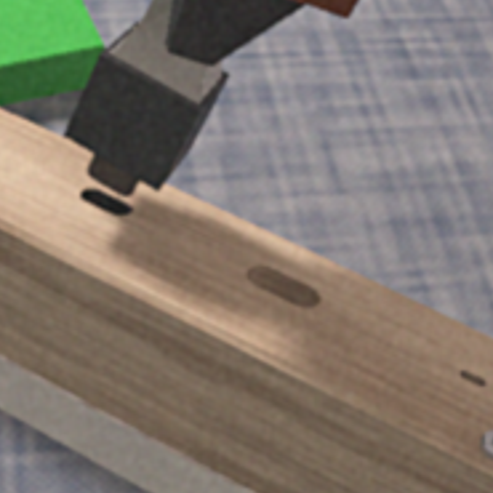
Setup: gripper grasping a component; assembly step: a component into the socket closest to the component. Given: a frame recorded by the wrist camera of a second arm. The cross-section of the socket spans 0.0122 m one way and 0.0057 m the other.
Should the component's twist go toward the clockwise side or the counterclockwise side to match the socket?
clockwise
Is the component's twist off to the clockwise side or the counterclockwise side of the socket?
counterclockwise
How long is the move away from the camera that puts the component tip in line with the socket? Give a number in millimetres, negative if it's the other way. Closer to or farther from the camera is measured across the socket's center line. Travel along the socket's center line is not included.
0.0
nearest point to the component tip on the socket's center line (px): [109, 182]
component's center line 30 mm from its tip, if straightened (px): [129, 63]
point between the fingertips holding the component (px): [180, 25]
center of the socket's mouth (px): [106, 201]
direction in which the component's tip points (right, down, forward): [-0.36, 0.72, 0.60]
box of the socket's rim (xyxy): [81, 188, 130, 215]
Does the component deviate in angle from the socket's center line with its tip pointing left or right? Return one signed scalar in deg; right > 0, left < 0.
-14.0
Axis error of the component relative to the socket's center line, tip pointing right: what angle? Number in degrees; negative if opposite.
-14.0
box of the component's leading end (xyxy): [86, 167, 131, 197]
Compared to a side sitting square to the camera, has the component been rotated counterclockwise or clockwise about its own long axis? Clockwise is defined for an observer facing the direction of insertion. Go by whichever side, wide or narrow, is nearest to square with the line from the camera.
clockwise
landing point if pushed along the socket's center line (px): [106, 201]
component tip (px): [109, 182]
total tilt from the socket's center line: 14.0 degrees
